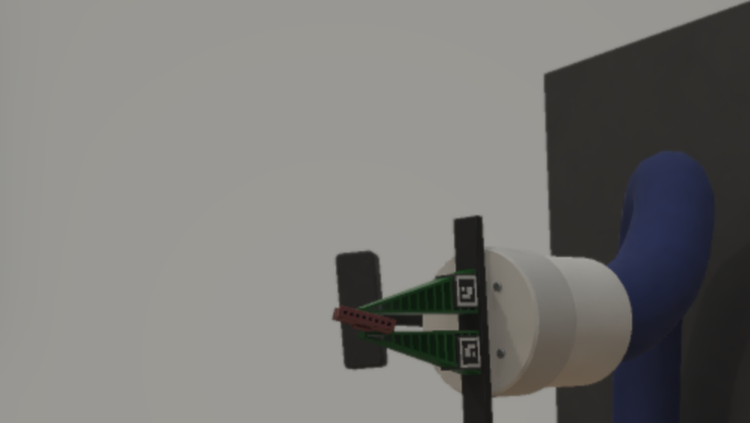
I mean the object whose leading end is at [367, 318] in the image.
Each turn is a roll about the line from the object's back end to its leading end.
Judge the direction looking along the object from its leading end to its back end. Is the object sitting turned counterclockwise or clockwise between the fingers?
Clockwise
